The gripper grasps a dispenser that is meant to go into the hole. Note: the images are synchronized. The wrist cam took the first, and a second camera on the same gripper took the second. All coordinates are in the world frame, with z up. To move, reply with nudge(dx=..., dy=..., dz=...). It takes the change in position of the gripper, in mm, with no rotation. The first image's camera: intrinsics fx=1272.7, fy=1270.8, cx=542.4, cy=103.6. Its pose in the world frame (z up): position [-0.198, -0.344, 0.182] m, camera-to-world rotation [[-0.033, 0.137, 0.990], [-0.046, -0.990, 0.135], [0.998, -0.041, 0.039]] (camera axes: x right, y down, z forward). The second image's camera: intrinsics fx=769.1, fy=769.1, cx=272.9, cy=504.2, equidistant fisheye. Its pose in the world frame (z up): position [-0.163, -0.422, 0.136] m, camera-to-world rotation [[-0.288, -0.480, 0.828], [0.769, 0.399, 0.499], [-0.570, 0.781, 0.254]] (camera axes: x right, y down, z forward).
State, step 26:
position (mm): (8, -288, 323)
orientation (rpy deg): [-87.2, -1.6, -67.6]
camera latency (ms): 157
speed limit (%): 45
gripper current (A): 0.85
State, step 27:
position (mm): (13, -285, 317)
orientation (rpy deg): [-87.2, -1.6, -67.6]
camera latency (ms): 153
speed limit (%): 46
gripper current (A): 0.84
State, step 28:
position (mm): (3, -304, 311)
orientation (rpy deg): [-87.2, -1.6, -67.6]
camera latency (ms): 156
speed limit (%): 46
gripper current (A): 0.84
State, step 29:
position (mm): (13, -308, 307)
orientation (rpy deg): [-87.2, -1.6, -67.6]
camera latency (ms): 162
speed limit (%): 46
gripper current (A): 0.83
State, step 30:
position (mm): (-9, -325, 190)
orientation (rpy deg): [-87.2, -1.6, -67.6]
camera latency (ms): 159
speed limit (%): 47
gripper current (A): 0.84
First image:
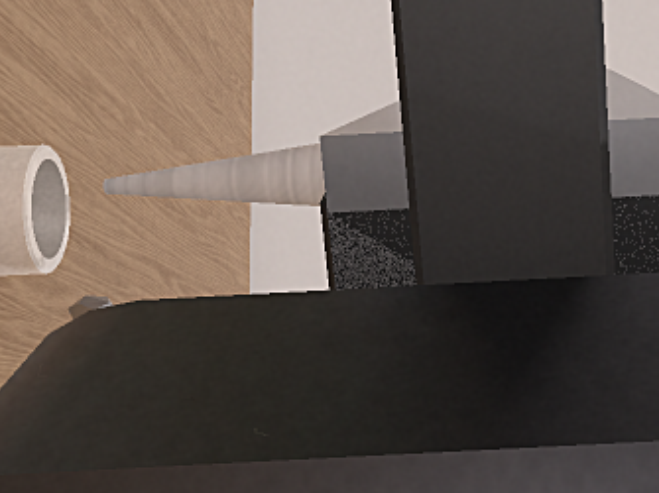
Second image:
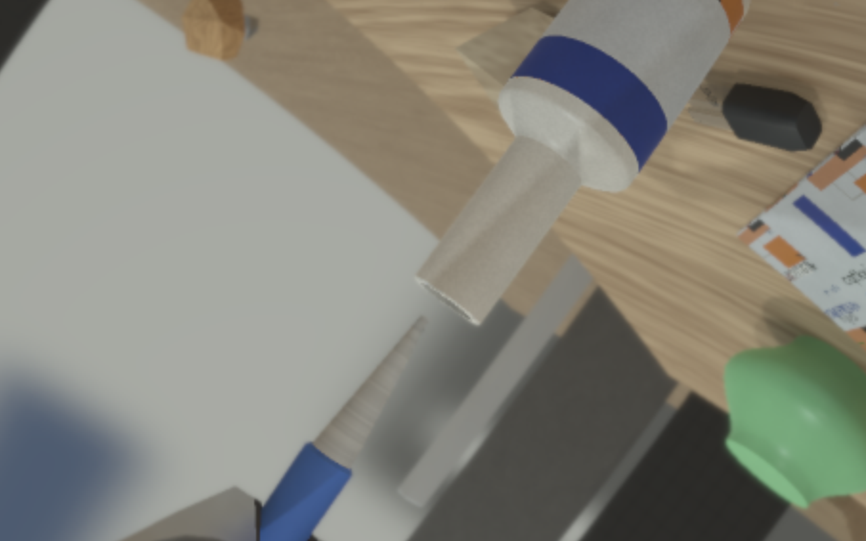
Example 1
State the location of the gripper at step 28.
(3, -304, 311)
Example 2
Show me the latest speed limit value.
47%
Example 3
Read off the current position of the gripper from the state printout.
(-9, -325, 190)
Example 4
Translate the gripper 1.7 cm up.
nudge(dx=0, dy=0, dz=17)
